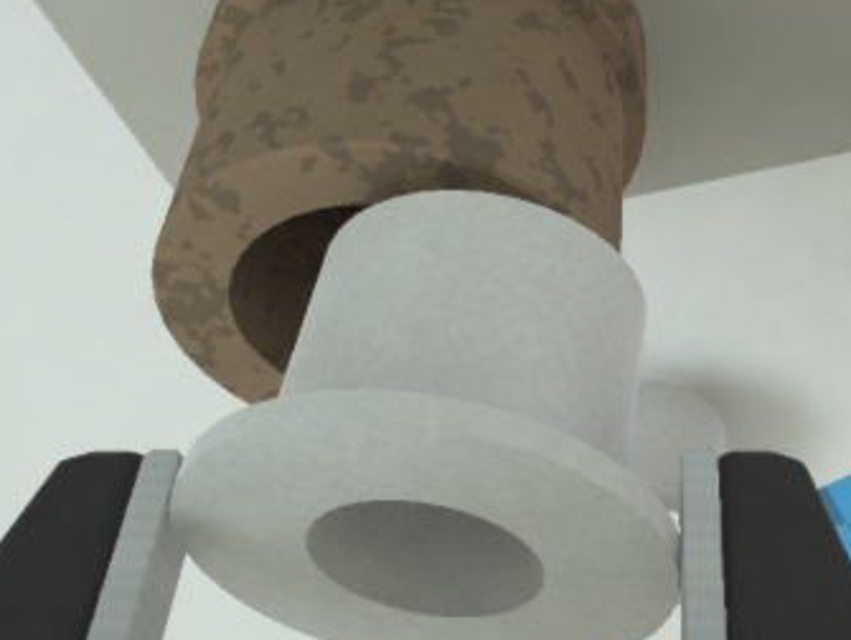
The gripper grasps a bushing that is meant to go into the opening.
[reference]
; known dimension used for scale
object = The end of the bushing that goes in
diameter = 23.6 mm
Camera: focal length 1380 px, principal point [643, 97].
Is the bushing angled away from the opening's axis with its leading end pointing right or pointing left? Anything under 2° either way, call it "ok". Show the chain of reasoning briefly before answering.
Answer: Leading end at [485, 298]
20 mm back along its center line: [426, 555]
If it were straight, that would be at [457, 548]
The difference has a component of 28.4 px left
At about 16.17 px/mm, that's 28.4 / 16.17 = 1.8 mm
Its tail end leans asin(1.8 / 20) = 5° that way, so its leading end points right
Final answer: Right
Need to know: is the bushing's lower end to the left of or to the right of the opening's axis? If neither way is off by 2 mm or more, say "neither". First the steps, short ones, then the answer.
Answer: Leading end at [485, 298], opening at [388, 313]
Gap along the axis ≈ 3.4 mm
Pushed straight in, it lands at [489, 264]
Its miss has a component of 92.9 px right
Scale that way ≈ 13.28 px/mm
Offset = 92.9 / 13.28 = 7.0 mm
Final answer: Right
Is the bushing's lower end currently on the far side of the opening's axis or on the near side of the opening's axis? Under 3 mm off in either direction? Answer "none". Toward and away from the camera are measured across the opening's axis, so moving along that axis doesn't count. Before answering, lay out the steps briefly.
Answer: Leading end at [485, 298], opening at [388, 313]
Gap along the axis ≈ 3.4 mm
Pushed straight in, it lands at [489, 264]
Its miss has a component of 61.5 px to the near side
Scale that way ≈ 8.59 px/mm
Offset = 61.5 / 8.59 = 7.2 mm
Final answer: Near side
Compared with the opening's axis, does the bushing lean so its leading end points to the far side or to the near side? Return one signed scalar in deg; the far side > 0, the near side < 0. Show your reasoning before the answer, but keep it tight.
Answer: Leading end at [485, 298]
20 mm back along its center line: [426, 555]
If it were straight, that would be at [457, 548]
The difference has a component of 12.4 px to the far side
At about 8.53 px/mm, that's 12.4 / 8.53 = 1.5 mm
Its tail end leans asin(1.5 / 20) = 4° that way, so its leading end points to the near side
Final answer: -4
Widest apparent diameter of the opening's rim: 318 px
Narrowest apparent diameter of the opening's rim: 200 px
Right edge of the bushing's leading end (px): [643, 330]
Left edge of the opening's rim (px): [228, 293]
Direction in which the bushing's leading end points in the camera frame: [0.10, -0.70, 0.71]
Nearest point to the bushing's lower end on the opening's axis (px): [381, 347]
